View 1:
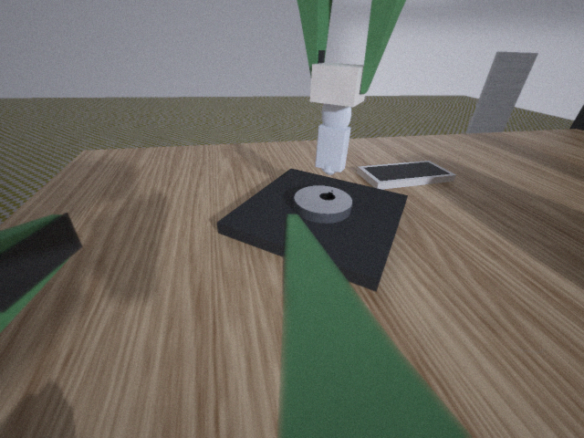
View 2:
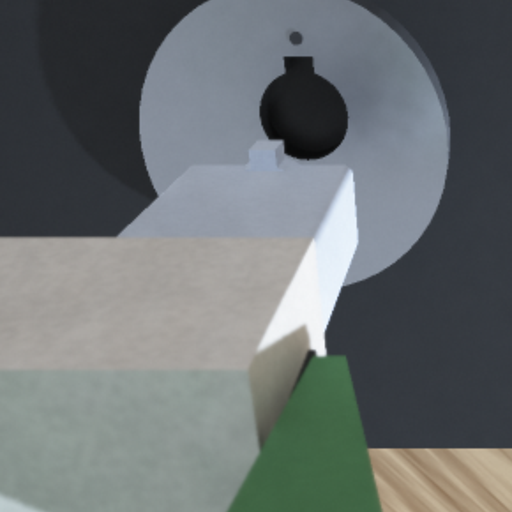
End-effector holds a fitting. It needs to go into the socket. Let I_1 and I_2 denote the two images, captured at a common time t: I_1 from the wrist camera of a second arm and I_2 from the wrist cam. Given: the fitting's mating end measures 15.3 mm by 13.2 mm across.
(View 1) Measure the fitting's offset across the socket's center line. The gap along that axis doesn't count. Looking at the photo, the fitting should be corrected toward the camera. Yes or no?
No
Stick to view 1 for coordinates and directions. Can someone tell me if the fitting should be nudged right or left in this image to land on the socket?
It should be nudged right.
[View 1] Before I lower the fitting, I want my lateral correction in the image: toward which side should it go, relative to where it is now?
The right.
